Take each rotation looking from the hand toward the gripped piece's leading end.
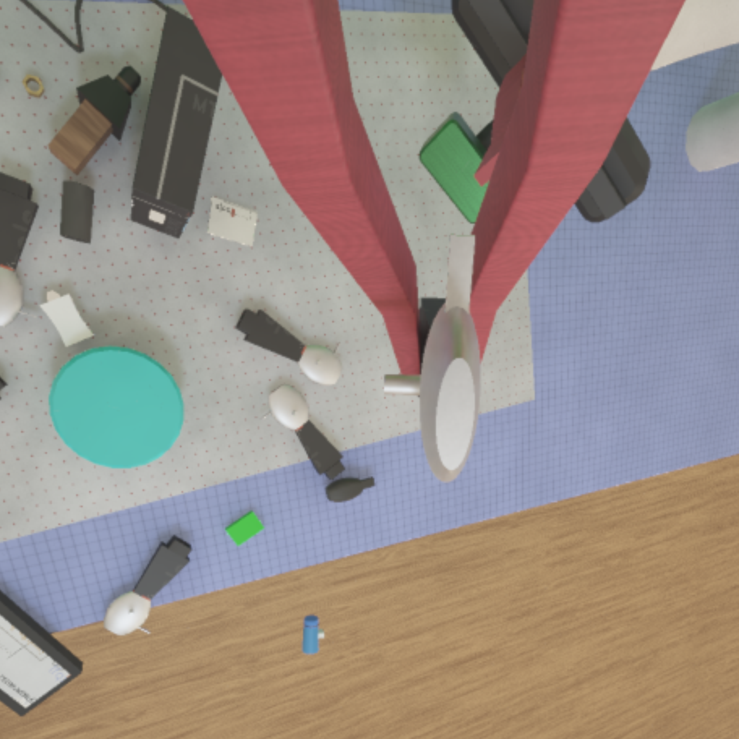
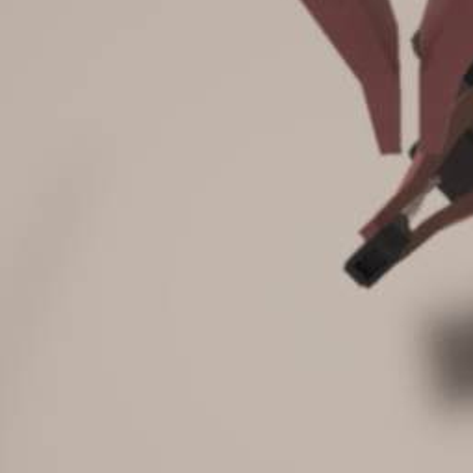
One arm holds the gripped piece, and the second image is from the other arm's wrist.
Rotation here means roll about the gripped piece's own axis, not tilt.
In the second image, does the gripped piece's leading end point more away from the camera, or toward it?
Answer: toward
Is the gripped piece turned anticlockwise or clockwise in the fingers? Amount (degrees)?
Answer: clockwise, 4°
